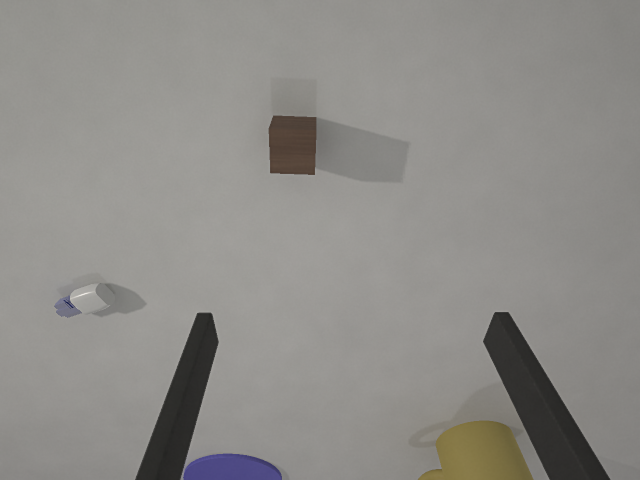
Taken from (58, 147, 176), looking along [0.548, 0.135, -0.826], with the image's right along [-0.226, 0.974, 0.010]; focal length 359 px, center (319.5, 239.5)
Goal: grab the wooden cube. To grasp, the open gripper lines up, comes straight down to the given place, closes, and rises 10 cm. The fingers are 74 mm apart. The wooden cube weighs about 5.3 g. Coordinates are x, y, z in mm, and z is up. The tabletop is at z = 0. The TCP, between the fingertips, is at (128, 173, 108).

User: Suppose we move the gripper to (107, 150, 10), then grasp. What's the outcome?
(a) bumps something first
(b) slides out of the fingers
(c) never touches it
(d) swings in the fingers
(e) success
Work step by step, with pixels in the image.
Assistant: Open fingertips: (216, 122) and (378, 122)
Their height above the table: 10 mm
Way in: clear.
The fingers overlap it by 11 mm from their tips.
Width at the pads: 20 mm
Once gripped, the pads press on it head-on.
Weight: about 5.3 g
Center of mass: (293, 144), 9 mm horizontally from the middle of where it's gripped
The pads can hold that.
Answer: e
